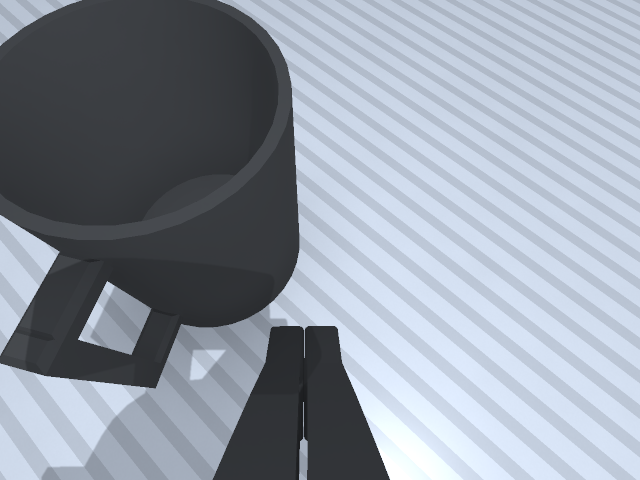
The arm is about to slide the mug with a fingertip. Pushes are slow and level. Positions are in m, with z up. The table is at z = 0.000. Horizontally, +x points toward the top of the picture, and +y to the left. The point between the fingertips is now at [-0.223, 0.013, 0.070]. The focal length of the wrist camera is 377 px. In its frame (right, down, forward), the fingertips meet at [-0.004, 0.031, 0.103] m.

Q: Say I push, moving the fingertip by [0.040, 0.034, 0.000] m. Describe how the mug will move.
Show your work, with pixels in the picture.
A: The push goes from [304, 351] to [199, 219].
In the picture, it goes mostly up.
The center of mass is at [186, 214]. Projected to the push's height, it's at [162, 176].
The push's line passes through the center of mass.
Pushing up, through the center of mass, slides it with almost no turn.
Answer: It slides along with almost no turn.
